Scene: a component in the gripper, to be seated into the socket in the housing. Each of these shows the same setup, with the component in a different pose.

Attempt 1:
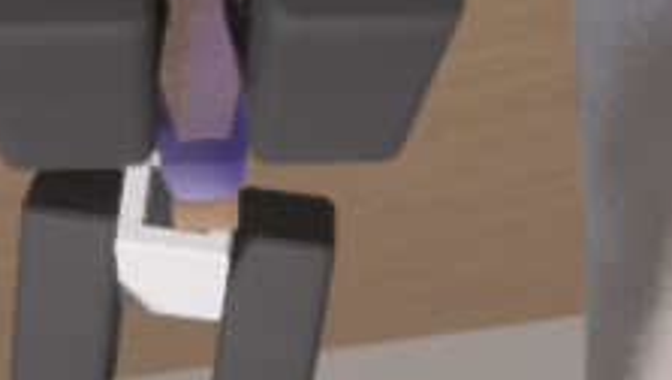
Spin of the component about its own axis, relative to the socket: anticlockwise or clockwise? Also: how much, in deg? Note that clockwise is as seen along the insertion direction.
anticlockwise, 9.1°
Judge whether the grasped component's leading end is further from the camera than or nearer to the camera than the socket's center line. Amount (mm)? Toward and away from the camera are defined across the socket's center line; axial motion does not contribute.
nearer, 0.7 mm
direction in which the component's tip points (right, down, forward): [0.02, 0.15, 0.99]

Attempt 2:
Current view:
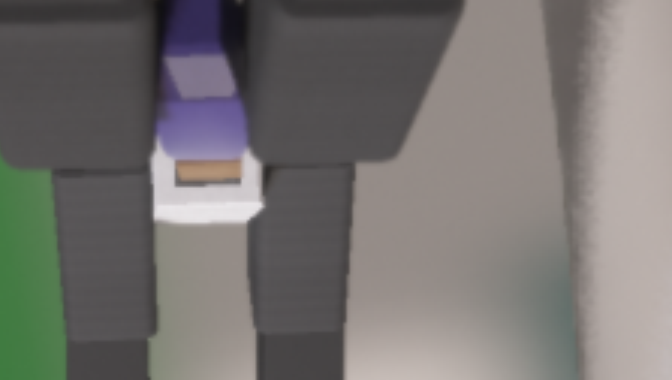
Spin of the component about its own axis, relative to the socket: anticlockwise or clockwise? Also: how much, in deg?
clockwise, 1.0°
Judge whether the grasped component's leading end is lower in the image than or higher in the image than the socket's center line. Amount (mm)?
lower, 0.3 mm
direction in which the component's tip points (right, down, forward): [0.03, 0.02, 1.00]
